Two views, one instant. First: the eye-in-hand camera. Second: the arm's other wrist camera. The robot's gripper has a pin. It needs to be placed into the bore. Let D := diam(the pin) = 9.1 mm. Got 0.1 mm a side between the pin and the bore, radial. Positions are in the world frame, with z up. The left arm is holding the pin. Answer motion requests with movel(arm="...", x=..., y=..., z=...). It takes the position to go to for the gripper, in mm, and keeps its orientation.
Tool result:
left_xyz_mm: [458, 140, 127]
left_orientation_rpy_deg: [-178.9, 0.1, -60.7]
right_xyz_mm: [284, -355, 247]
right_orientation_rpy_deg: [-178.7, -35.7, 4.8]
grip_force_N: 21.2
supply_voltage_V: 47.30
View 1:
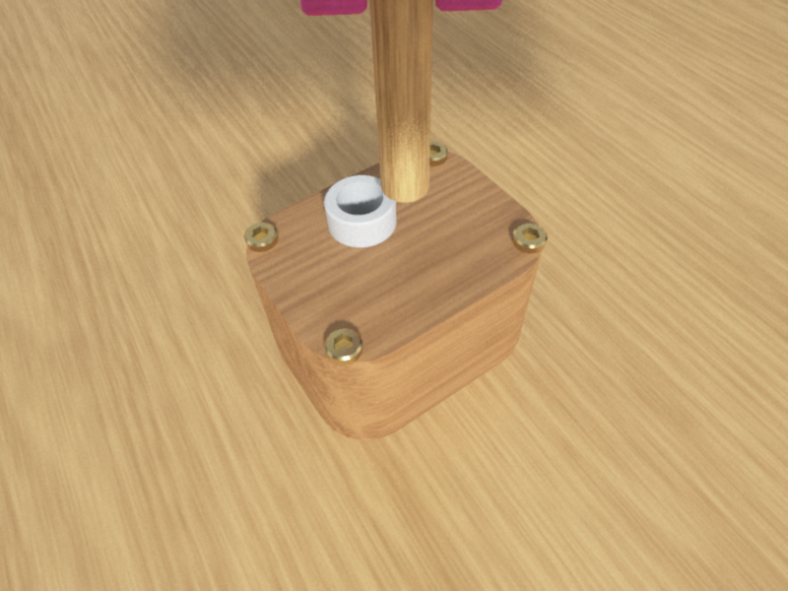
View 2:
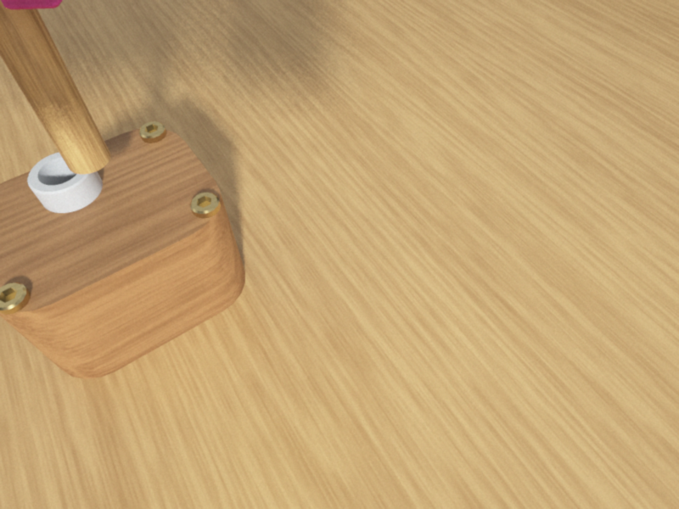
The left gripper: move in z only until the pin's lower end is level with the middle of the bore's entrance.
movel(arm="left", x=458, y=140, z=123)
